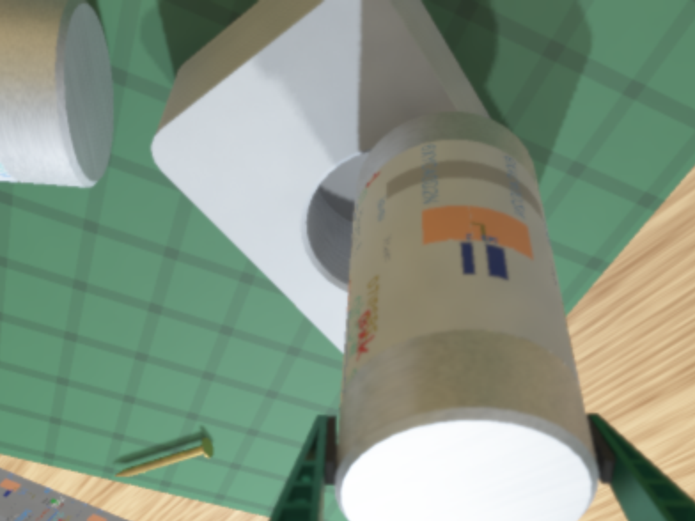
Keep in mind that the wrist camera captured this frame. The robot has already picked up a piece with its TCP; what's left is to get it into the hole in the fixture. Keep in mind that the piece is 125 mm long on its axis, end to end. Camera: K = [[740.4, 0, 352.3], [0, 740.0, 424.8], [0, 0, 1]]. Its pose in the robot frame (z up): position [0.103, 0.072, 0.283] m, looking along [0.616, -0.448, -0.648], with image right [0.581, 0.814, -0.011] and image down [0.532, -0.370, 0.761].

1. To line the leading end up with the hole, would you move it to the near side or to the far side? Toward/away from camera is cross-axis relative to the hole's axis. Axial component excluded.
far side
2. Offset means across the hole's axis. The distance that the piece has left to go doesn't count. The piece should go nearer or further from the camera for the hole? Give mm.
Further, 19.3 mm.
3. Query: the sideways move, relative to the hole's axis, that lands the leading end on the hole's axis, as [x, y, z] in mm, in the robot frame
[7.8, -26.4, 0.0]
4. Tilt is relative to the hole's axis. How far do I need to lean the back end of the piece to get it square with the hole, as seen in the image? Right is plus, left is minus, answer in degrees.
2°
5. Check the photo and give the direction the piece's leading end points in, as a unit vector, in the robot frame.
[0.01, 0.03, -1.00]
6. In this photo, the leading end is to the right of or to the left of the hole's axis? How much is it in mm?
19.7 mm right
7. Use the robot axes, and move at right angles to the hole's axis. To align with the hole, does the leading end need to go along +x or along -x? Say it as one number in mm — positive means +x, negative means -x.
7.8
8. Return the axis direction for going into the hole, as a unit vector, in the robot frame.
[0.00, 0.00, -1.00]
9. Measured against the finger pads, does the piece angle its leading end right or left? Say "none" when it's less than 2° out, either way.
right
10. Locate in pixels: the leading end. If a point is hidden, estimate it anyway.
(444, 194)
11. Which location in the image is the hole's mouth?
(391, 230)
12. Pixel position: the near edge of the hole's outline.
(382, 152)
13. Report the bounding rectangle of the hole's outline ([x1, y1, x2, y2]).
[306, 151, 477, 297]
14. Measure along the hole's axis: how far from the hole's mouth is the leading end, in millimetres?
10.0 mm
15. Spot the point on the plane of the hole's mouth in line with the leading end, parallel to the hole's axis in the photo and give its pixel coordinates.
(442, 178)
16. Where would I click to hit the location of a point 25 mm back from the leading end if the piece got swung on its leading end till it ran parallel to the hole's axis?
(450, 238)
